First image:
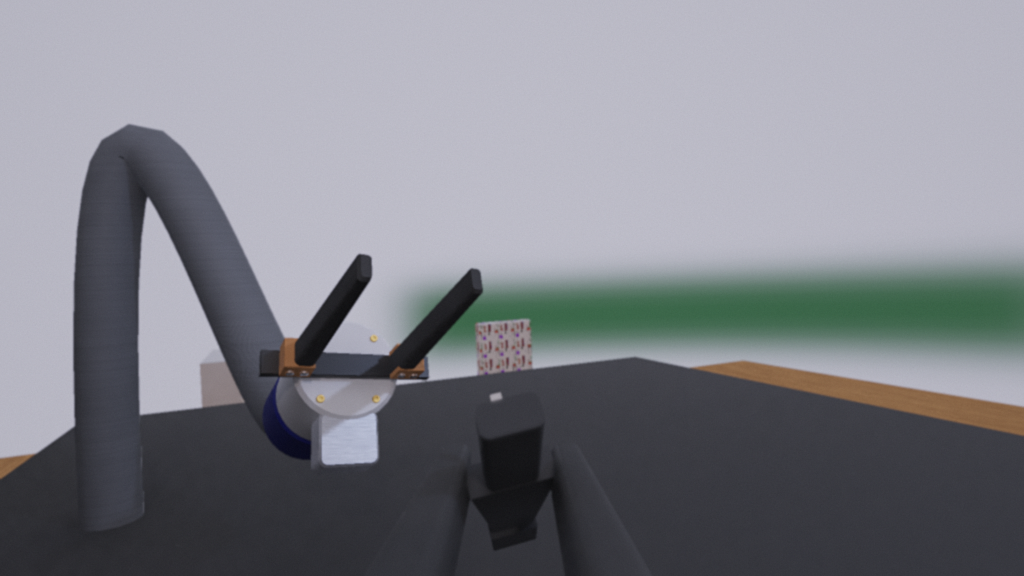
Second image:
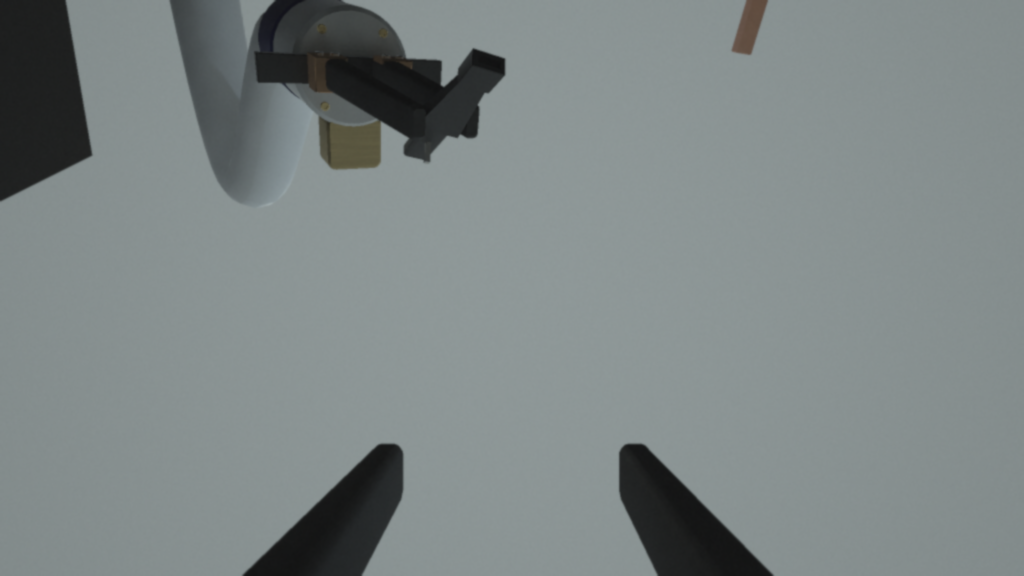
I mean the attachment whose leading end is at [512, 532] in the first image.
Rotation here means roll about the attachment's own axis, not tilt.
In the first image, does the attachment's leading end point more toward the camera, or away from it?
away
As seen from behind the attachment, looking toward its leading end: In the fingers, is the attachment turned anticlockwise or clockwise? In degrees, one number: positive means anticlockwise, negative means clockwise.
15
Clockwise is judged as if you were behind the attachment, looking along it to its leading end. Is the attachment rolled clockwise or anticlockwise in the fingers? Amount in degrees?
15° anticlockwise
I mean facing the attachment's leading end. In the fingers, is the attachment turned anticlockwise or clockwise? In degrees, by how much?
15° clockwise
